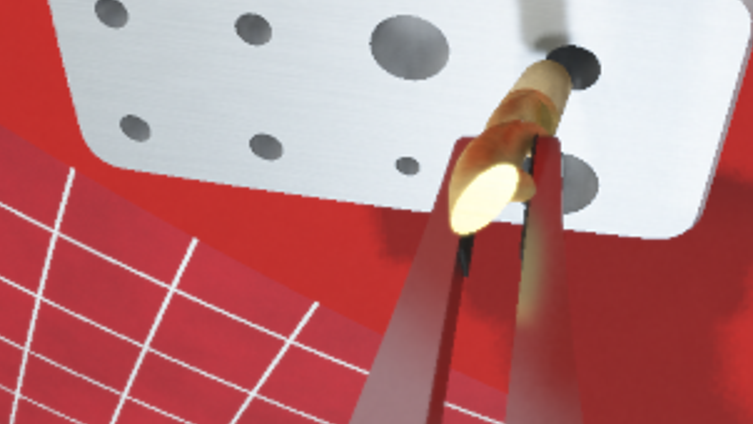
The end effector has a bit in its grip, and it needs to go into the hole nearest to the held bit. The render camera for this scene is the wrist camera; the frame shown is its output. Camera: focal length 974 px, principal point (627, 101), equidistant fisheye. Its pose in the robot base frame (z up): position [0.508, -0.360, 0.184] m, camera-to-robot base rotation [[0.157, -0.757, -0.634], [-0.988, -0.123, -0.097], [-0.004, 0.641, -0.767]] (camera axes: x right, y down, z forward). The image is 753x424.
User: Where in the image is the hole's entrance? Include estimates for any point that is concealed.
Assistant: (572, 68)
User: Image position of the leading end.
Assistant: (546, 84)
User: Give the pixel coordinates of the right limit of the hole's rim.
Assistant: (601, 71)
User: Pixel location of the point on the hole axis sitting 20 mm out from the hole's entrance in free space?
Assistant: (566, 136)
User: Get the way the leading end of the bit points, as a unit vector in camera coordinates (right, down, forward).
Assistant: [0.00, -0.17, 0.99]
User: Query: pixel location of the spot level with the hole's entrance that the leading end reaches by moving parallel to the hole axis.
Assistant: (548, 67)
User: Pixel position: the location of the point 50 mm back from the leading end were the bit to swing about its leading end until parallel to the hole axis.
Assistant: (525, 288)
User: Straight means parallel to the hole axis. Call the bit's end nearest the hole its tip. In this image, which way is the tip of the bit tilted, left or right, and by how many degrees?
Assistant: Right, 3 degrees
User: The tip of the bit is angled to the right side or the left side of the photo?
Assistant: It is angled to the right side.
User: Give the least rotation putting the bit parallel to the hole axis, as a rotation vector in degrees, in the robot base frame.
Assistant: [5, -30, 0]
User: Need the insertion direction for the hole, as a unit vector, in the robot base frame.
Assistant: [0.00, 0.00, -1.00]
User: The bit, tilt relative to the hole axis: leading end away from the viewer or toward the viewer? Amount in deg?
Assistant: away, 30°
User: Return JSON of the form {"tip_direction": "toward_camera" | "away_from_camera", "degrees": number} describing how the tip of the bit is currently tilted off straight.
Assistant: {"tip_direction": "away_from_camera", "degrees": 30}
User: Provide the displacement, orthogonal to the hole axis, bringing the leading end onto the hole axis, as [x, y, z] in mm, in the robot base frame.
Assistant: [0.4, -4.7, 0.0]
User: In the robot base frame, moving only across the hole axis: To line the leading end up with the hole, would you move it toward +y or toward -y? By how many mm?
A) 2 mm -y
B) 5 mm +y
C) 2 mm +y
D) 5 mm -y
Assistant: D
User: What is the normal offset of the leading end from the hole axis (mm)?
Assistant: 5 mm
